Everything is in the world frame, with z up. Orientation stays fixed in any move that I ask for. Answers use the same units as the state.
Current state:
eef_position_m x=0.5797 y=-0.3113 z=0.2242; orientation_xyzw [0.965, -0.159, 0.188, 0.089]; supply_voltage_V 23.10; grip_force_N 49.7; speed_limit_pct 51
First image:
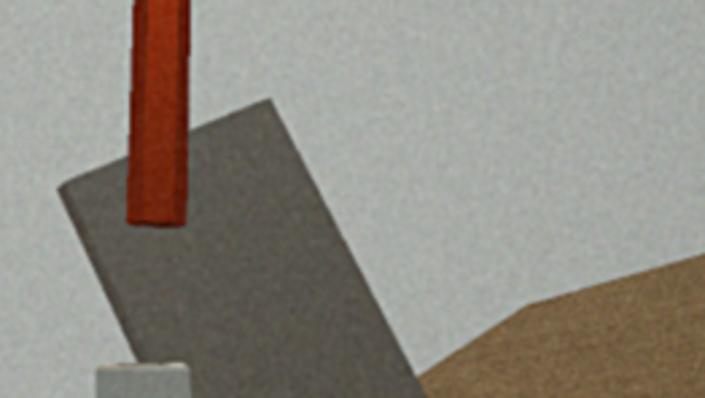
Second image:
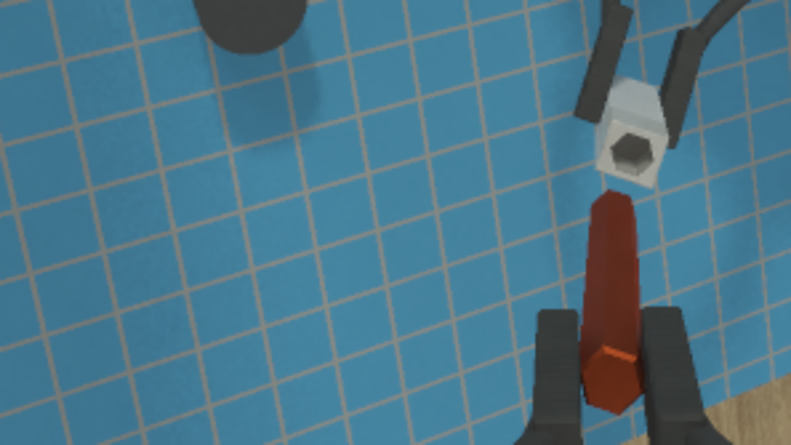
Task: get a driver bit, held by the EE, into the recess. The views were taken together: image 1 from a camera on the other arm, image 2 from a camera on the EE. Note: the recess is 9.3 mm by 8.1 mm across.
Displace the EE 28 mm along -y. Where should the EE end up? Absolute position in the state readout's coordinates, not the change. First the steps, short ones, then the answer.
Now at x=0.5797 y=-0.3113 z=0.2242
Move by x=0.0000 y=-0.0280 z=0.0000
x: 0.5797 + 0.0000 = 0.5797
y: -0.3113 - 0.0280 = -0.3393
z: 0.2242 + 0.0000 = 0.2242
Final answer: x=0.5797 y=-0.3393 z=0.2242
